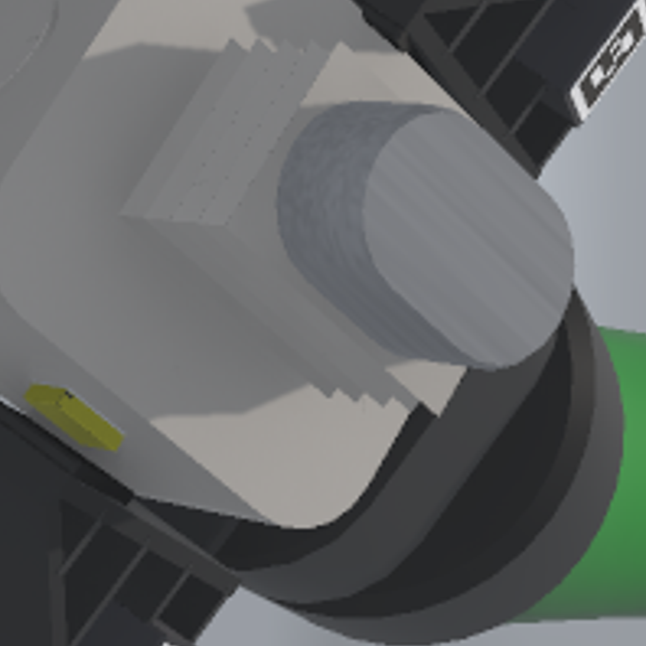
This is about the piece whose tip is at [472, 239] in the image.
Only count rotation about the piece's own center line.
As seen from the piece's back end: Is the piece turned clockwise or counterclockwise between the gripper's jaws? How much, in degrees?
counterclockwise, 3 degrees
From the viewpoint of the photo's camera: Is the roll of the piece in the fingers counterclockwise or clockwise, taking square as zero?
clockwise
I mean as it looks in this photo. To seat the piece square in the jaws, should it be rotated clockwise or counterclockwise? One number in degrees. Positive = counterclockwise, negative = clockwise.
3
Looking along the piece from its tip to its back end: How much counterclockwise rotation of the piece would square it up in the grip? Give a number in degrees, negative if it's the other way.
3
